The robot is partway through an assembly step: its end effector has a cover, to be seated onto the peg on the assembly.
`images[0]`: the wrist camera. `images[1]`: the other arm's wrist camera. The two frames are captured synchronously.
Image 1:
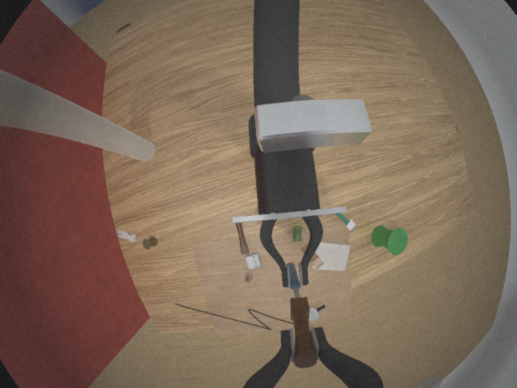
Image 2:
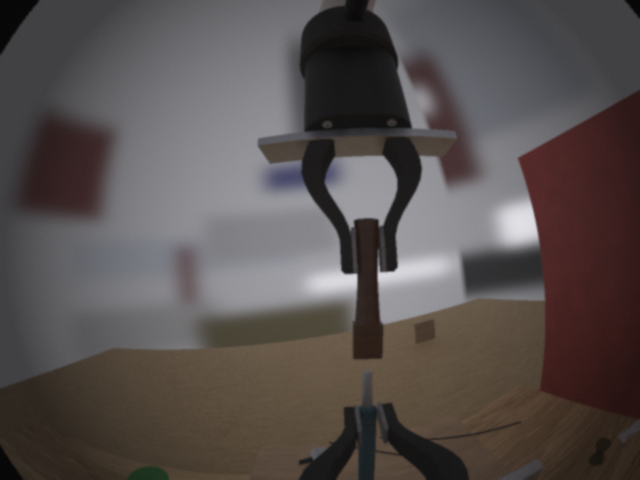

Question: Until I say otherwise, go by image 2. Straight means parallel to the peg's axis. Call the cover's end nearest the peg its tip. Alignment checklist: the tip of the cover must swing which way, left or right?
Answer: right

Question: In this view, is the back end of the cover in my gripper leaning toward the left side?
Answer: No
